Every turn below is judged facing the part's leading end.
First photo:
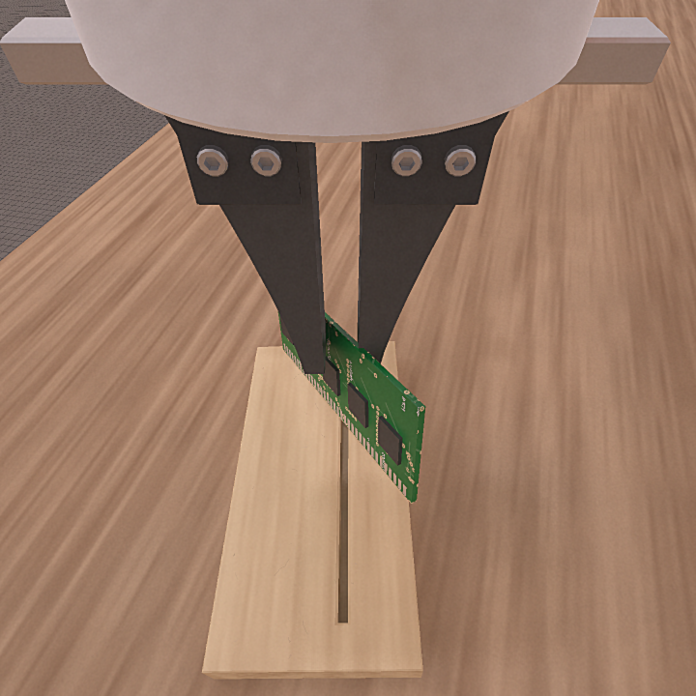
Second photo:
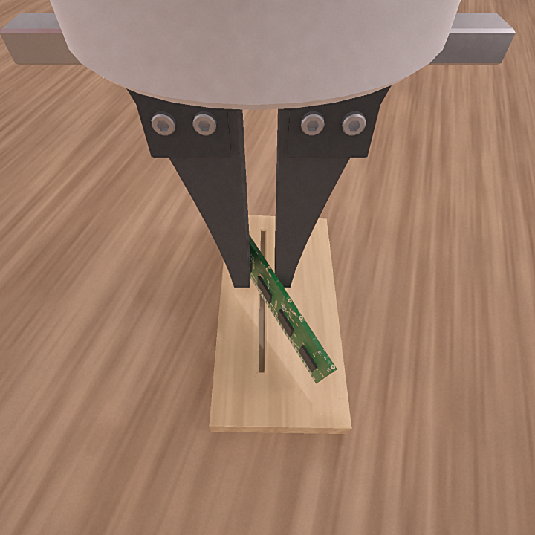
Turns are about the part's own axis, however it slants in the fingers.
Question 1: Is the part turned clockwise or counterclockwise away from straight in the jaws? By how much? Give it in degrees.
31 degrees clockwise
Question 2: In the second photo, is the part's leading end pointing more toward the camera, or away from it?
Away
